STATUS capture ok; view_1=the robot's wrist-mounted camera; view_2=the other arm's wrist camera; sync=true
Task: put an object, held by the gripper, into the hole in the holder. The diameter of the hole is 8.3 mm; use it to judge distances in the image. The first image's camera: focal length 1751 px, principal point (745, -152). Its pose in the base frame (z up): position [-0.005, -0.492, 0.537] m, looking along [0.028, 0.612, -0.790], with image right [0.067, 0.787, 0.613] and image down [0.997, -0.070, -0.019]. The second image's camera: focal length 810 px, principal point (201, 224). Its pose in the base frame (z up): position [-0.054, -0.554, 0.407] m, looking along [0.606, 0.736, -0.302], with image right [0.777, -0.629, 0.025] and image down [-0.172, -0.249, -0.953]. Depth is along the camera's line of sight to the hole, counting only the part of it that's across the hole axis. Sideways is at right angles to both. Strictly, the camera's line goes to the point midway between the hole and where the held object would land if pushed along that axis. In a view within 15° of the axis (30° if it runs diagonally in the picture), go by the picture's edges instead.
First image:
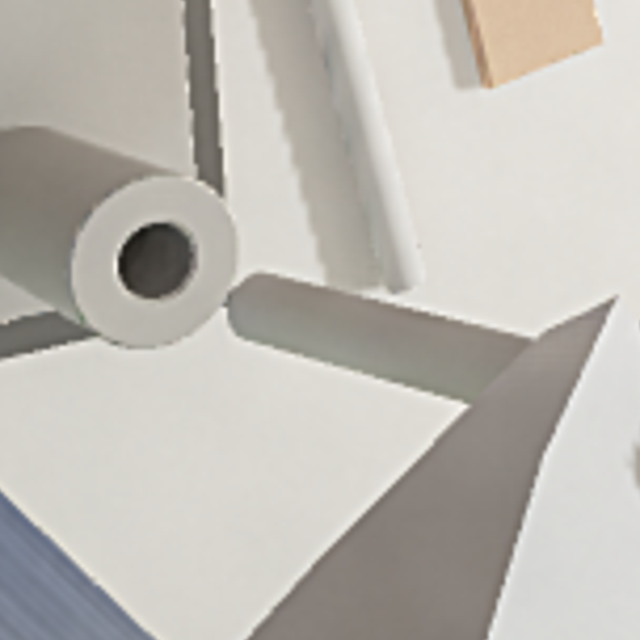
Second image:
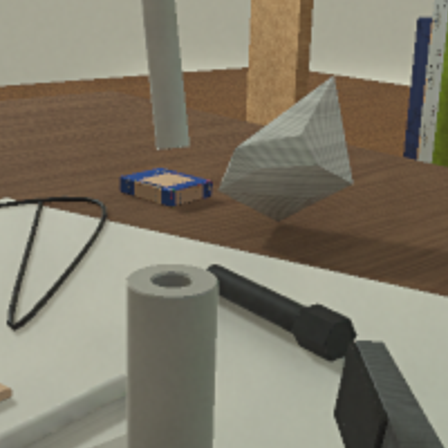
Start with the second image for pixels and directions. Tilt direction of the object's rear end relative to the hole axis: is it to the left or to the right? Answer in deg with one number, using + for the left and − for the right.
+7

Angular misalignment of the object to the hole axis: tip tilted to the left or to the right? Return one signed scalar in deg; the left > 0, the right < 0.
-7

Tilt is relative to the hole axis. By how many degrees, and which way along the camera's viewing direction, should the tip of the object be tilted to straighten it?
13° away from the camera

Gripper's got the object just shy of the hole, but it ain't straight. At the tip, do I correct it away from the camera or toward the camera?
Away
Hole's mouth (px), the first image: (157, 261)
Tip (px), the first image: (256, 306)
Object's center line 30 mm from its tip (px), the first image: (470, 363)
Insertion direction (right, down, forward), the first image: [-0.61, 0.02, 0.79]
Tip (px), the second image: (173, 148)
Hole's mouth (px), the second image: (172, 279)
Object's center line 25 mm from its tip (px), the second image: (160, 20)
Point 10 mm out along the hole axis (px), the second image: (173, 234)
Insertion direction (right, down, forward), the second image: [-0.02, 0.95, 0.30]
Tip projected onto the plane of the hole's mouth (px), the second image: (171, 279)
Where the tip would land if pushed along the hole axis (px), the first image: (156, 258)

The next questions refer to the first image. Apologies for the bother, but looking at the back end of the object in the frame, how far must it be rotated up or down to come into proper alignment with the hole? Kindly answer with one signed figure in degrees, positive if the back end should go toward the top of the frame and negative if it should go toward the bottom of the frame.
-6°
